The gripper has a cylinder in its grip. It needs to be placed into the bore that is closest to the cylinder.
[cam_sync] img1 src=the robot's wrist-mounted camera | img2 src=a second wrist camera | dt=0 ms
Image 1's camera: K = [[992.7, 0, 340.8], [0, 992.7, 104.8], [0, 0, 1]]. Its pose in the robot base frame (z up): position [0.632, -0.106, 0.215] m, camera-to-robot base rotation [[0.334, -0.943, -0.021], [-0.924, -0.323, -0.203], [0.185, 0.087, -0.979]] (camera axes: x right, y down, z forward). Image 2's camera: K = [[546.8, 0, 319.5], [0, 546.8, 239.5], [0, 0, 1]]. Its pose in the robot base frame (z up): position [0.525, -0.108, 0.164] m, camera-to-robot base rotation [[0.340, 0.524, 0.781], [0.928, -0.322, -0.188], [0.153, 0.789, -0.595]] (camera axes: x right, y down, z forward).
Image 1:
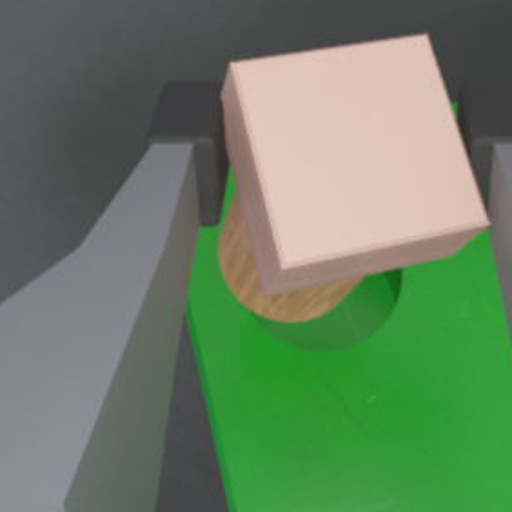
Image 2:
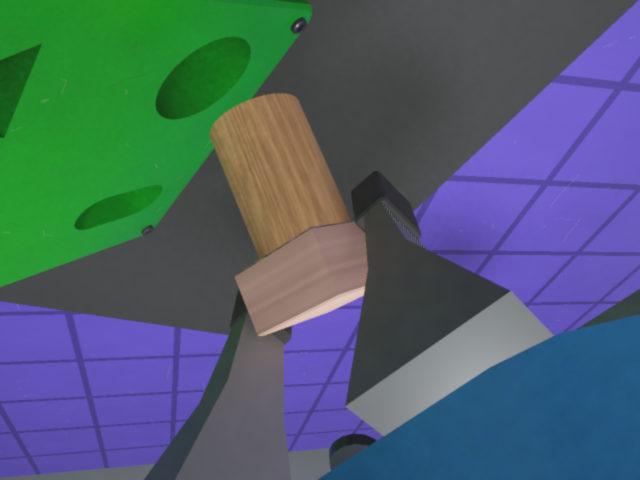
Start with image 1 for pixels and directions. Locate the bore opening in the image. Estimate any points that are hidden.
x=321, y=273
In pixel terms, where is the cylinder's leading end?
x=289, y=250
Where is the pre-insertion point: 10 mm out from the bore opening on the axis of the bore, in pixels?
x=321, y=248
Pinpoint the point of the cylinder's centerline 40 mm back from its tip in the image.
x=348, y=160
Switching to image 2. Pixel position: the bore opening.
x=204, y=80
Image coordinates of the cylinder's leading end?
x=255, y=121
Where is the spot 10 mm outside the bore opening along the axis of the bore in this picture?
x=229, y=111
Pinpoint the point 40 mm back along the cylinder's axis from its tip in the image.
x=322, y=279
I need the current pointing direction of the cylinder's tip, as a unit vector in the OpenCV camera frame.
[-0.39, -0.90, 0.17]
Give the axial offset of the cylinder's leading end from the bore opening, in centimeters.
1.80 cm
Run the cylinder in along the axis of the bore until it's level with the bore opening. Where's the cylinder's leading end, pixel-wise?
x=209, y=63
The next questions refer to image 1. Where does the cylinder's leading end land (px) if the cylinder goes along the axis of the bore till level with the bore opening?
x=293, y=294
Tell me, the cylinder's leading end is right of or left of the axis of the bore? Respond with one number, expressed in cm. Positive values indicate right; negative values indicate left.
-0.51
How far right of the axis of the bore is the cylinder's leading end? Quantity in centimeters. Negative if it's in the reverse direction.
-0.51
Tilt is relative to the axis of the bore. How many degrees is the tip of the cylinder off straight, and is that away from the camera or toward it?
9°, away from the camera
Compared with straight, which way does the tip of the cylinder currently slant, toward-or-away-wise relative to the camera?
Away from the camera
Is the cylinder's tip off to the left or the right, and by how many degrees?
The left, 12°
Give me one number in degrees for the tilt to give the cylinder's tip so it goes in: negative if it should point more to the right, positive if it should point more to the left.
-12°
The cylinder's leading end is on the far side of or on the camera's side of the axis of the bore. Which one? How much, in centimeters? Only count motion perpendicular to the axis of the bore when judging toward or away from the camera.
camera's side, 0.36 cm
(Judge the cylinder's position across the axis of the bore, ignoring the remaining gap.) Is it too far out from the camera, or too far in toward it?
Too far in toward the camera, 3.6 mm.
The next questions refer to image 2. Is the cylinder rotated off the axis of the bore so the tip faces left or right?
right
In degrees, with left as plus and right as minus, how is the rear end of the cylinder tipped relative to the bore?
+14°
